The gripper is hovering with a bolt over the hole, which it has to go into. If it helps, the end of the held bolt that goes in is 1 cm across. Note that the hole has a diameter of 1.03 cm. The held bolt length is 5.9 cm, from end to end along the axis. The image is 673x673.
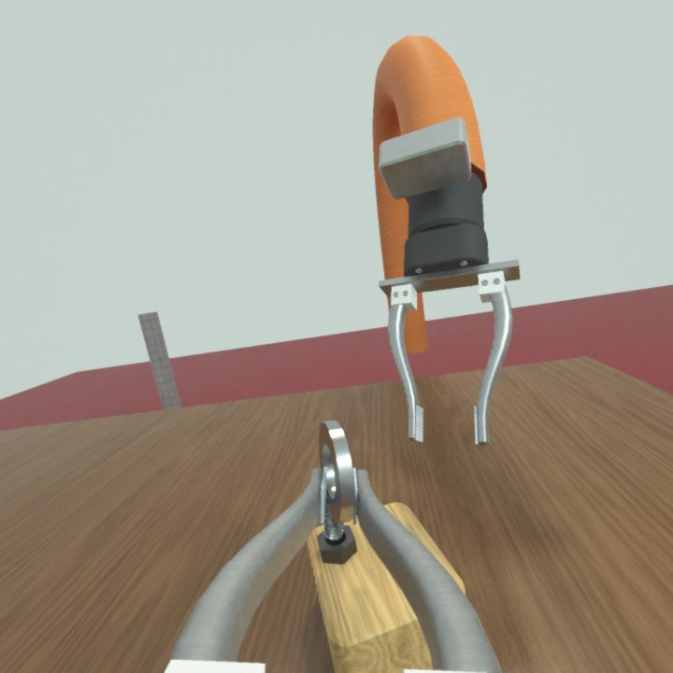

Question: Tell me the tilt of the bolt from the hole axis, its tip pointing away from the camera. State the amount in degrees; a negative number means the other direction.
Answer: +12
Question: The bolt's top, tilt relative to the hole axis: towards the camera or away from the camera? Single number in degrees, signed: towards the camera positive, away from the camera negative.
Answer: +12
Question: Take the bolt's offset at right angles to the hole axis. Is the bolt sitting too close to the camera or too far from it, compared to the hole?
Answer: Too close
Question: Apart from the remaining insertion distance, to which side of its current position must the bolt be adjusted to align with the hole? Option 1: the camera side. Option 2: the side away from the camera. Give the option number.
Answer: 2
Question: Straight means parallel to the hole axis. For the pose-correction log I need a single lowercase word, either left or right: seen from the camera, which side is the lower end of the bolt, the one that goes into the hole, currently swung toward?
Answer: left
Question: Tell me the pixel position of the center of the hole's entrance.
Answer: (335, 537)
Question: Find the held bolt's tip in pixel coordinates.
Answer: (333, 531)
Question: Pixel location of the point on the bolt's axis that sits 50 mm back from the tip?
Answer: (335, 447)
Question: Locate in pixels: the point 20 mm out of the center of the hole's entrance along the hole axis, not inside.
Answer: (329, 502)
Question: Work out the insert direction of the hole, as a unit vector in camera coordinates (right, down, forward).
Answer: [0.16, 0.97, 0.18]
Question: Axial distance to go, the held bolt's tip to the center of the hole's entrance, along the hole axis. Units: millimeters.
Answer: 7 mm
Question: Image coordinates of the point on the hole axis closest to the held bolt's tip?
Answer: (333, 525)
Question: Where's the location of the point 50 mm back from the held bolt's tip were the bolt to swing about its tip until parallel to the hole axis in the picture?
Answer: (315, 438)
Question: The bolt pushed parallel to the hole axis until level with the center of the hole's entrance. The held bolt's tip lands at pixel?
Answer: (335, 543)
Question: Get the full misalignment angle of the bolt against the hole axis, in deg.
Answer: 15 degrees
